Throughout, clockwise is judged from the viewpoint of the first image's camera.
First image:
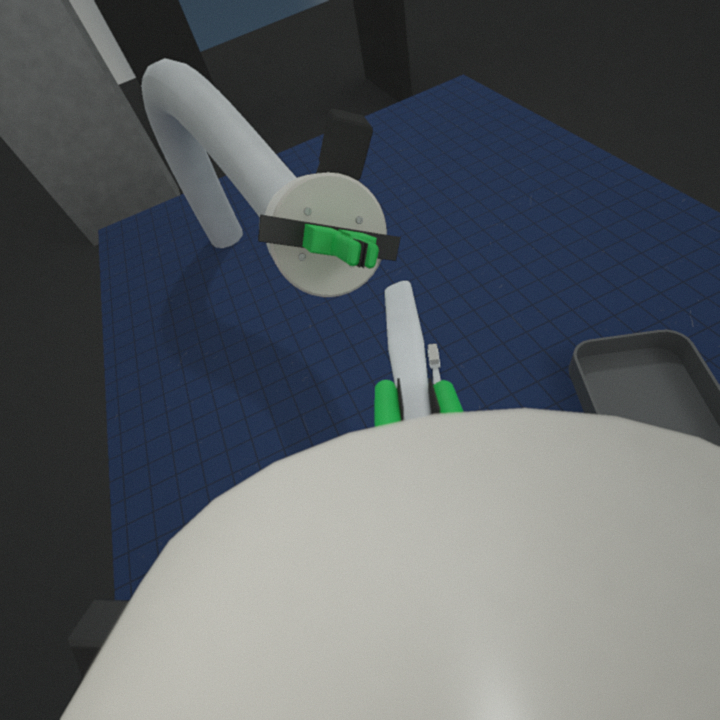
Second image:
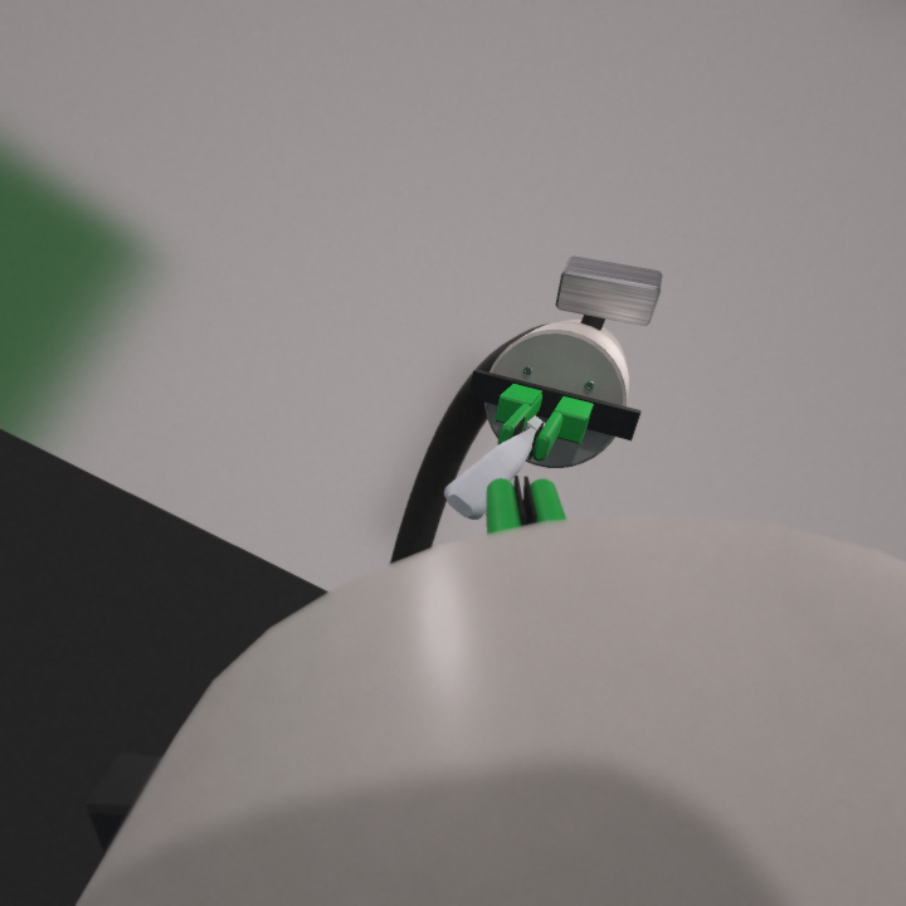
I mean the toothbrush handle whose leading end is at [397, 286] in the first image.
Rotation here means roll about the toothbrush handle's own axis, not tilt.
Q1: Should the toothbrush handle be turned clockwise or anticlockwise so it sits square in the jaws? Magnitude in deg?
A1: 23 degrees clockwise

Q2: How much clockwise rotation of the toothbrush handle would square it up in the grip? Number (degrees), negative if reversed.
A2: 23
